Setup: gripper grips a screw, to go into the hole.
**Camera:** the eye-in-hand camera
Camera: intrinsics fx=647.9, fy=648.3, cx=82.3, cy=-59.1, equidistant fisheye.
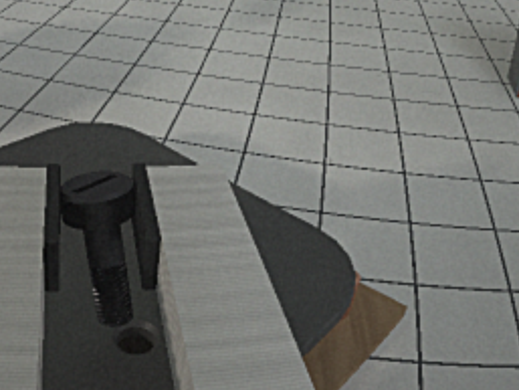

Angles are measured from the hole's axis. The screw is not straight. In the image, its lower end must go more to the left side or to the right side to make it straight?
left
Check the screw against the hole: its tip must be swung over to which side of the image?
Left
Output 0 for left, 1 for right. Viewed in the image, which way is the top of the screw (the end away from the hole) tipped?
0
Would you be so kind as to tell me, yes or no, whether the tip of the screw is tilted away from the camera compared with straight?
No
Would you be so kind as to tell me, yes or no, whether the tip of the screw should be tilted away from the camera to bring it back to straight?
Yes
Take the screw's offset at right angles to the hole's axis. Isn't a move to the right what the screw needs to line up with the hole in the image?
Yes
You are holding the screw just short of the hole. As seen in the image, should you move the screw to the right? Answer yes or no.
Yes
